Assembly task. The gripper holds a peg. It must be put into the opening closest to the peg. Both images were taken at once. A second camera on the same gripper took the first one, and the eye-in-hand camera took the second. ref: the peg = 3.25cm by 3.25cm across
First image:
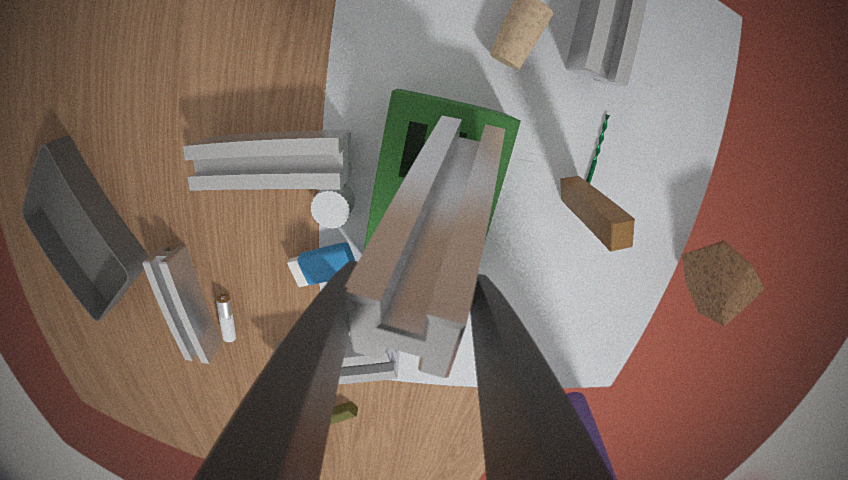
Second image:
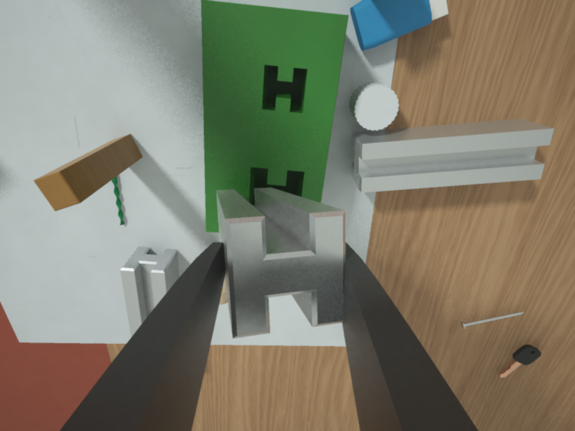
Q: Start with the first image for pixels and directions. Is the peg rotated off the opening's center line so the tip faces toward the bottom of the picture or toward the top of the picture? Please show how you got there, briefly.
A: Tip at (469, 148)
50 mm back along its center line: (449, 203)
If it were straight, that would be at (484, 173)
The difference has a component of 32.7 px toward the bottom of the picture
At about 2.36 px/mm, that's 32.7 / 2.36 = 13.9 mm
Its tail end leans asin(13.9 / 50) = 16° that way, so its tip points toward the top of the picture
Answer: up
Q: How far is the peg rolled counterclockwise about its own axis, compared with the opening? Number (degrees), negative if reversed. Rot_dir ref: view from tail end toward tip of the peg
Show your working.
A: Across its tip, its midline runs from (441, 142) to (496, 154)
Matched to the opening, that would run from (441, 140) to (496, 157)
So it's rolled about 5° counterclockwise
Answer: 5
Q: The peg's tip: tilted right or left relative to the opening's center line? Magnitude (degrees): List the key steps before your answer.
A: Tip at (469, 148)
50 mm back along its center line: (449, 203)
If it were straight, that would be at (484, 173)
The difference has a component of 32.1 px left
At about 2.47 px/mm, that's 32.1 / 2.47 = 13.0 mm
Its tail end leans asin(13.0 / 50) = 15° that way, so its tip points right
Answer: 15 degrees right
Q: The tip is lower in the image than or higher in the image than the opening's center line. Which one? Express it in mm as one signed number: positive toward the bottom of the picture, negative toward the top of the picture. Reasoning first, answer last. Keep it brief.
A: Tip at (469, 148), opening at (432, 154)
Gap along the axis ≈ 12.5 mm
Pushed straight in, it lands at (466, 144)
Its miss has a component of 11.2 px toward the top of the picture
Scale that way ≈ 1.73 px/mm
Offset = 11.2 / 1.73 = 6.5 mm
Answer: -6.5
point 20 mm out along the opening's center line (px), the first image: (433, 163)
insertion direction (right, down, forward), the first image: [0.00, -0.44, 0.90]
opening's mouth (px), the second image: (275, 194)
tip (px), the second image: (245, 215)
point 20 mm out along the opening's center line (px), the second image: (274, 207)
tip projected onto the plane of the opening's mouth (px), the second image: (247, 206)
